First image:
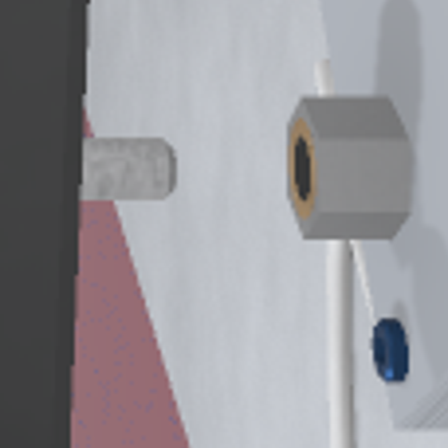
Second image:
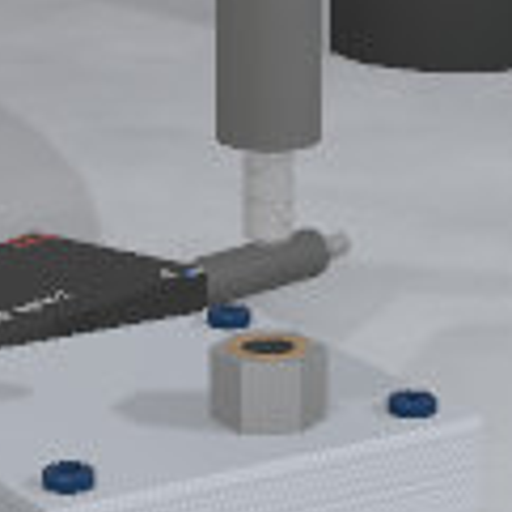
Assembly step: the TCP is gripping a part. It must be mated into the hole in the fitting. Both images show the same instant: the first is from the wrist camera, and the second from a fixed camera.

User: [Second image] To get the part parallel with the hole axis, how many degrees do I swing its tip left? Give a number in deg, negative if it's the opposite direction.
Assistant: 0
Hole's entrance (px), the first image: (302, 168)
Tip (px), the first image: (172, 168)
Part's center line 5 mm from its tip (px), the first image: (117, 168)
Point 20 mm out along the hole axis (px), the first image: (83, 168)
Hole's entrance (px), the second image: (268, 347)
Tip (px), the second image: (268, 240)
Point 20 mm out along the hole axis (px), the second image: (268, 165)
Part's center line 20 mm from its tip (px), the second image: (268, 53)
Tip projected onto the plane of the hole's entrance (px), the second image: (268, 347)
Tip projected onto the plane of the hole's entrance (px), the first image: (302, 168)
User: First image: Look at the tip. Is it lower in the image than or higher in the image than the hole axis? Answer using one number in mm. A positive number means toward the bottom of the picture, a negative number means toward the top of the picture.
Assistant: 0
